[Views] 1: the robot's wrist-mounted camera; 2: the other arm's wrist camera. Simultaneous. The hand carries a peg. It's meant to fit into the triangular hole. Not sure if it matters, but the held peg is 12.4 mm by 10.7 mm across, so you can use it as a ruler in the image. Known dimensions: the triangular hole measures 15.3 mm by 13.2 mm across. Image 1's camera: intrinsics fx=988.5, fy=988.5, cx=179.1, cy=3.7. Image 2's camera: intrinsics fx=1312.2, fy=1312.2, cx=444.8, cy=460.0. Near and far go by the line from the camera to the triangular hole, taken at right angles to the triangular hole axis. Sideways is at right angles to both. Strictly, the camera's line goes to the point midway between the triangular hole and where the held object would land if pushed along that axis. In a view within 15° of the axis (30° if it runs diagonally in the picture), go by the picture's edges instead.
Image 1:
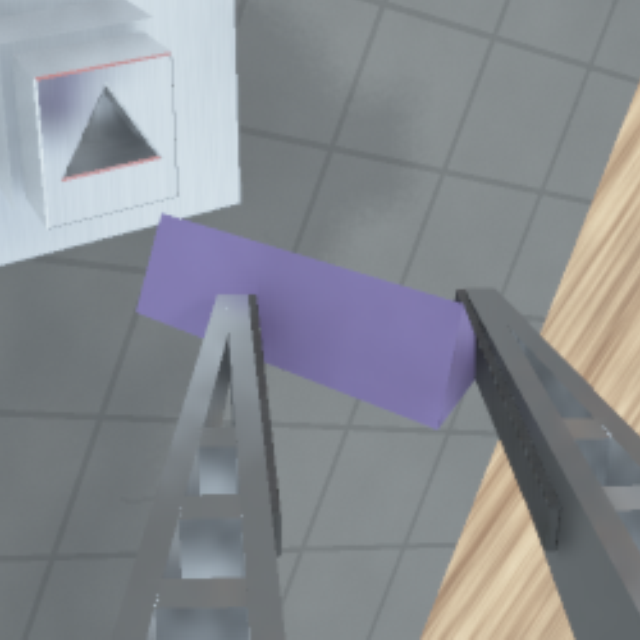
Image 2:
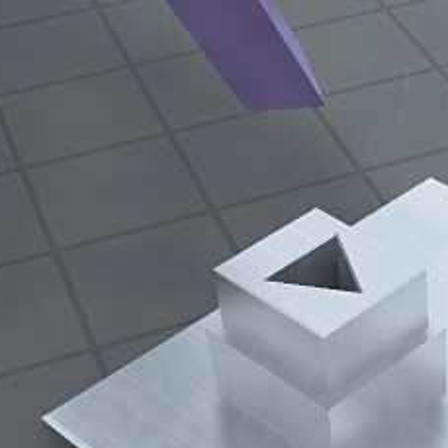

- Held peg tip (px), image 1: [165, 264]
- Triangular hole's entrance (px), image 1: [110, 141]
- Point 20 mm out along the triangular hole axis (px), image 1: [163, 196]
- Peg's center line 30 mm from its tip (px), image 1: [380, 337]
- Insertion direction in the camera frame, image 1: [-0.41, -0.24, 0.88]
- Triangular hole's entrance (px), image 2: [319, 267]
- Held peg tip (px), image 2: [291, 87]
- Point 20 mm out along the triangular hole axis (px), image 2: [307, 153]
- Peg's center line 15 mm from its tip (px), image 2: [244, 17]
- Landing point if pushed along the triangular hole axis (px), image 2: [308, 243]
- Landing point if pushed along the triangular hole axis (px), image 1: [94, 179]
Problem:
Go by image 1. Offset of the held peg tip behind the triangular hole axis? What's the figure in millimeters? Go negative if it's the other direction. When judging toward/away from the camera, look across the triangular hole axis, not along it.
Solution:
3.0
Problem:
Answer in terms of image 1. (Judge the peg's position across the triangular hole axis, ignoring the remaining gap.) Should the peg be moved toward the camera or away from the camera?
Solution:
toward the camera
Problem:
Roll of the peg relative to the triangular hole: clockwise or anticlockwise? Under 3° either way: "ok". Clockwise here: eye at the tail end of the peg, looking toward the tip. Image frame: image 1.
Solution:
ok
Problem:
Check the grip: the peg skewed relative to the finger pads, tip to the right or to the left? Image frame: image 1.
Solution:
Left
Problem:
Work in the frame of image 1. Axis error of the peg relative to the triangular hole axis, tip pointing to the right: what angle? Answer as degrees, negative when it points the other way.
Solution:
-24
